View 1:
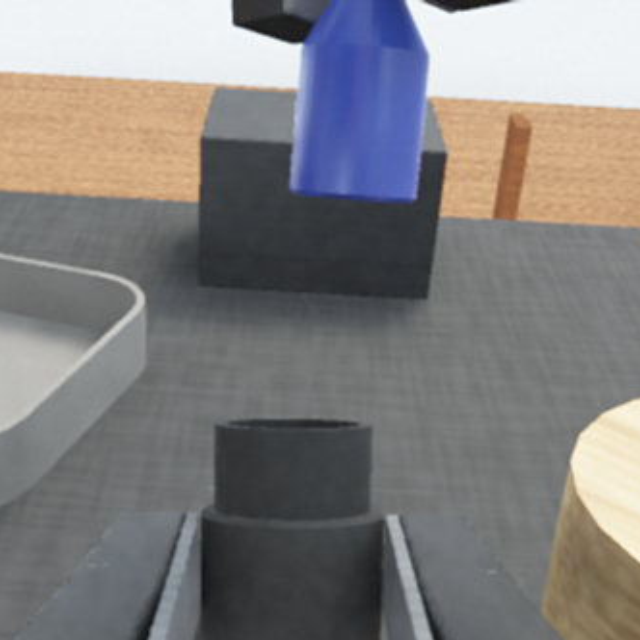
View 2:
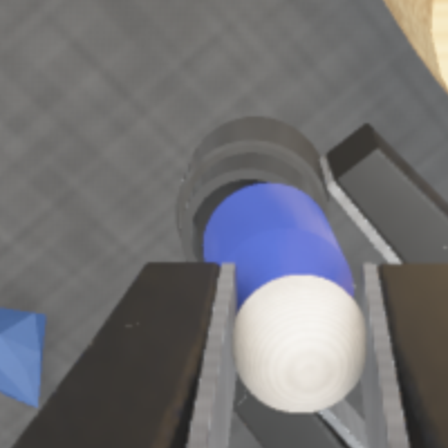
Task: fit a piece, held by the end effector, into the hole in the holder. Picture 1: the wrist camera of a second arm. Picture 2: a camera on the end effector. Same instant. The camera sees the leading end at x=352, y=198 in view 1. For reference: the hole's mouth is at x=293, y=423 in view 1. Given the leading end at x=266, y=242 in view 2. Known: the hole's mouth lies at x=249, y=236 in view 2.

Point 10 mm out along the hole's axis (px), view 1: x=294, y=329
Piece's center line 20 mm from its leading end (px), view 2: x=291, y=317
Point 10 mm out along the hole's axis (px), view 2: x=246, y=260
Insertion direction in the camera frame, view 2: [0.03, -0.34, 0.94]
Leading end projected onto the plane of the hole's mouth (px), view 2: x=271, y=187
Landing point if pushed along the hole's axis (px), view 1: x=347, y=421
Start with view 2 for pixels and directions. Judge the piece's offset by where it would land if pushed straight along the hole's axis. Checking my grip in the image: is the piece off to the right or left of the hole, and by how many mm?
Right, 2 mm
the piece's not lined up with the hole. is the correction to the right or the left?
to the left
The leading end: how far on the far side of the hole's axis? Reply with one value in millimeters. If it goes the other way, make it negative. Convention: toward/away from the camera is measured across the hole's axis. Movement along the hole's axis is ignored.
-7
